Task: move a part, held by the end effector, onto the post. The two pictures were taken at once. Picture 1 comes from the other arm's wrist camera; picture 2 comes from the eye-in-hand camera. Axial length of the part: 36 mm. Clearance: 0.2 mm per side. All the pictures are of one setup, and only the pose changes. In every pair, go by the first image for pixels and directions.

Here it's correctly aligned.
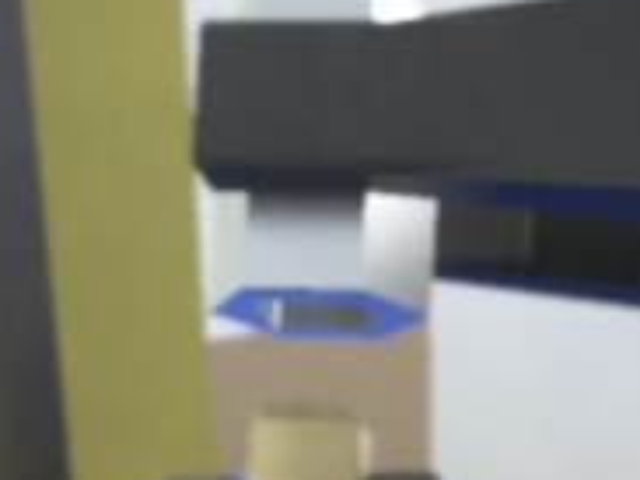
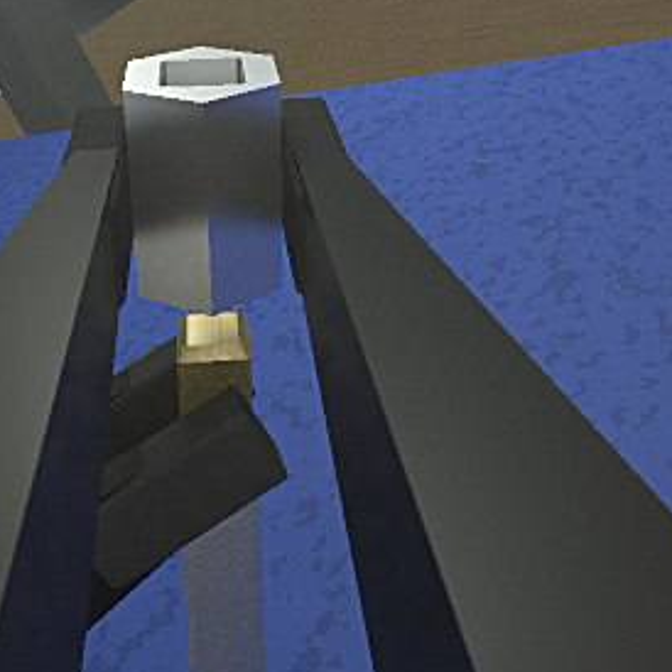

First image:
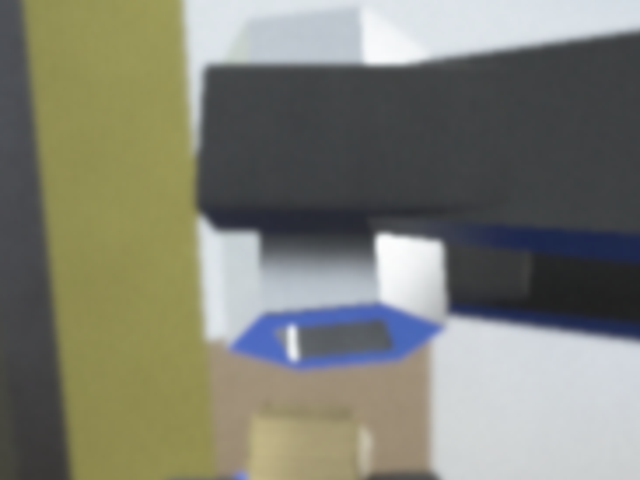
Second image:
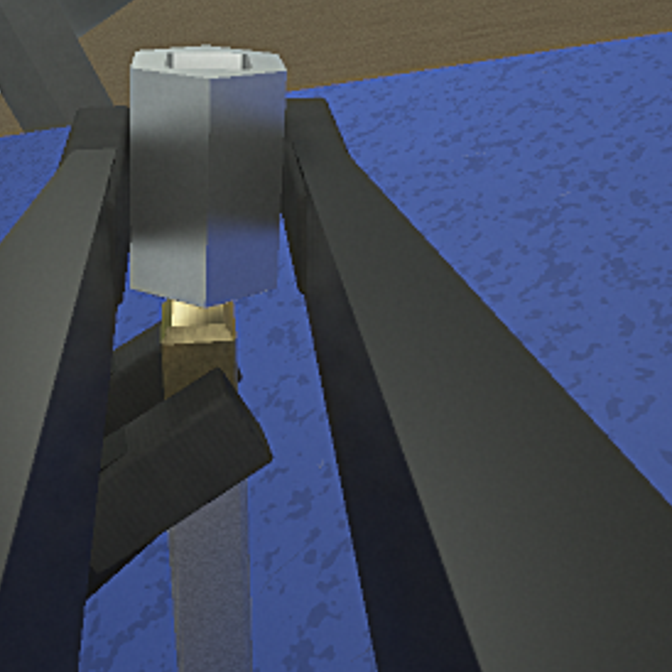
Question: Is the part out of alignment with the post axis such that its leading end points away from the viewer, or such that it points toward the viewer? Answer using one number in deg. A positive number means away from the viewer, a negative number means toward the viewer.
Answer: -5
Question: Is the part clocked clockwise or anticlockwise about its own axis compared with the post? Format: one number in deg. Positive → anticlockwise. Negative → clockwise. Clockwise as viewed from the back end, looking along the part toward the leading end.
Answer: 0
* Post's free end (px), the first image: (312, 411)
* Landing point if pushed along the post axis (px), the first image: (332, 413)

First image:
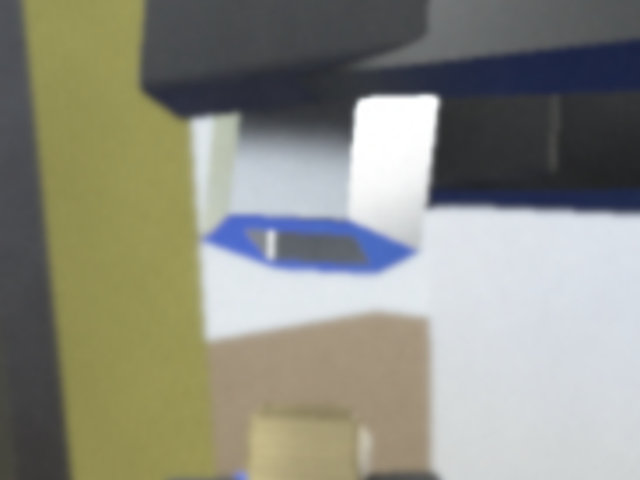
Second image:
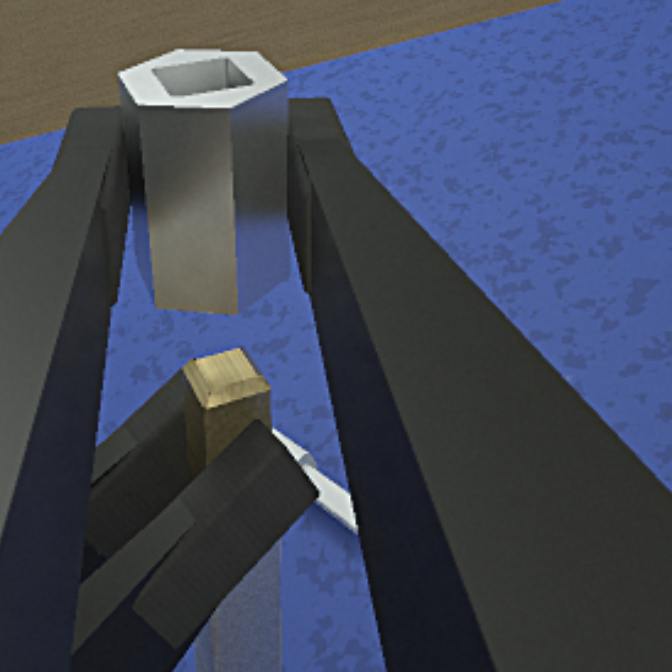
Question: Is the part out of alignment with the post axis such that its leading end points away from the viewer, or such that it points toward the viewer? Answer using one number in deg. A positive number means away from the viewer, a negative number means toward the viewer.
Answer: 2
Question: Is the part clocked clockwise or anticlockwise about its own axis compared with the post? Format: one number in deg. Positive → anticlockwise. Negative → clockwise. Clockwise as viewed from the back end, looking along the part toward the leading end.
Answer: -2
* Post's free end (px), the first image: (312, 411)
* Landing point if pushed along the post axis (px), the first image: (300, 409)
